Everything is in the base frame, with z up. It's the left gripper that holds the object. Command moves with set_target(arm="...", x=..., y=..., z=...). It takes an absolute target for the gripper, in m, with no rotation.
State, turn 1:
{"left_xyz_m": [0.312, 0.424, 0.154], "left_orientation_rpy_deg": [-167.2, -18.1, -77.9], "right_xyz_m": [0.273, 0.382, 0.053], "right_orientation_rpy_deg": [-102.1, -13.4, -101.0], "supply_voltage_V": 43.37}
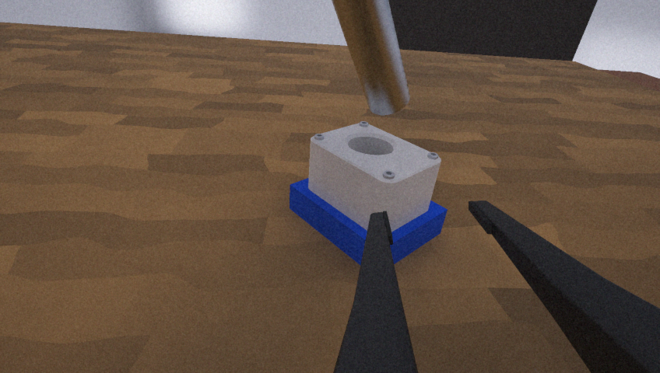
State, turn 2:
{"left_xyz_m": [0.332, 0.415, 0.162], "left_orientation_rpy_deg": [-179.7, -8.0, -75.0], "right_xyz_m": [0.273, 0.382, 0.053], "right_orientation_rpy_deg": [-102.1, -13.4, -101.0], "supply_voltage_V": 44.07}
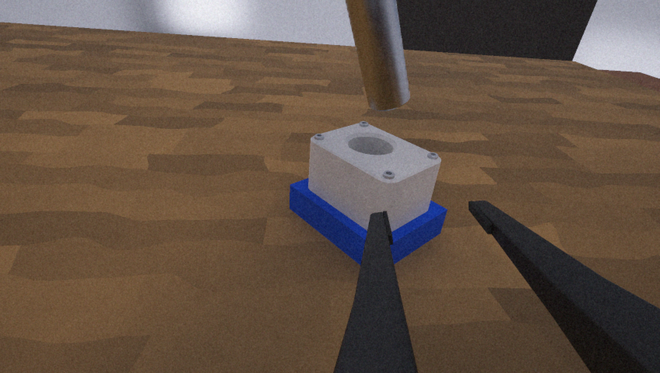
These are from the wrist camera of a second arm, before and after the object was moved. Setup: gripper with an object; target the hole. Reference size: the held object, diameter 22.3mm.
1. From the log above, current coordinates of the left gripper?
[0.332, 0.415, 0.162]

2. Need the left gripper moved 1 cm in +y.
set_target(arm="left", x=0.332, y=0.425, z=0.162)
